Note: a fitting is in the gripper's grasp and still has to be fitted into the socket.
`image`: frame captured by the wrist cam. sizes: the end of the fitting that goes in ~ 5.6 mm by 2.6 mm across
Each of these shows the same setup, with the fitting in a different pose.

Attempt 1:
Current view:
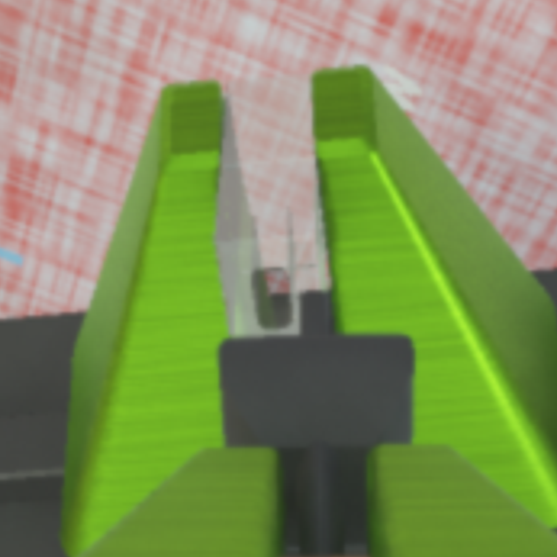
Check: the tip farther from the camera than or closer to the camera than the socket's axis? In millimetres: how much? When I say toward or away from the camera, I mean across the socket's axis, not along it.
Closer, 0.2 mm
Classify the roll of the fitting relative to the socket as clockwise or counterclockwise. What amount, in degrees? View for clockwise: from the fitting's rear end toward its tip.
Clockwise, 4 deg
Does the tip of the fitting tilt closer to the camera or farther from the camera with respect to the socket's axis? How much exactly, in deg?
Farther, 5 deg
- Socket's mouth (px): (272, 298)

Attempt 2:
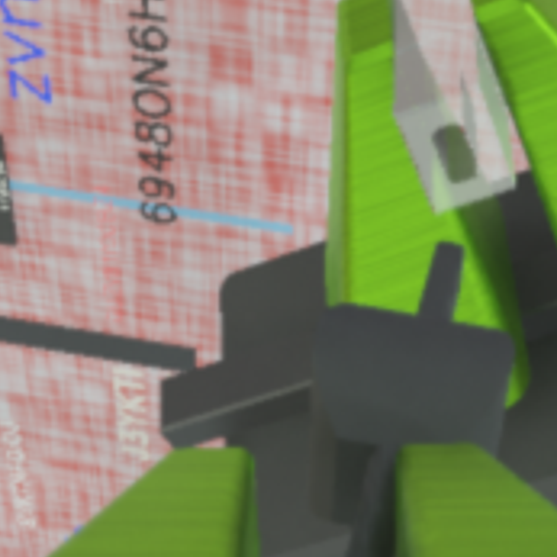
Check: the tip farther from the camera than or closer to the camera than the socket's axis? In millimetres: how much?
Closer, 3.9 mm
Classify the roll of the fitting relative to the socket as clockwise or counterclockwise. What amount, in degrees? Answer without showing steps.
Clockwise, 26 deg
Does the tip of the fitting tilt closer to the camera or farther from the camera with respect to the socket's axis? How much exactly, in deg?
Closer, 3 deg
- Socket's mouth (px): (455, 154)

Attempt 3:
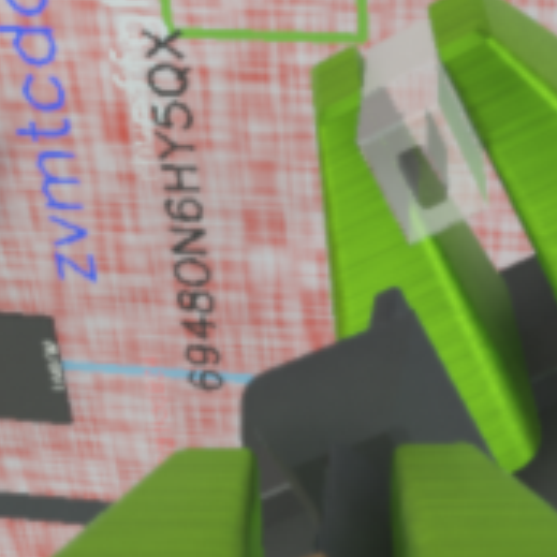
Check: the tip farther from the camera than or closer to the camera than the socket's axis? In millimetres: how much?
Farther, 3.7 mm
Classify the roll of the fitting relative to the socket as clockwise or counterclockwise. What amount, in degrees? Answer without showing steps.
0 deg
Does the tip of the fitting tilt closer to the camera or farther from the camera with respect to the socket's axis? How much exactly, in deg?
Closer, 4 deg
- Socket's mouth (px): (423, 177)
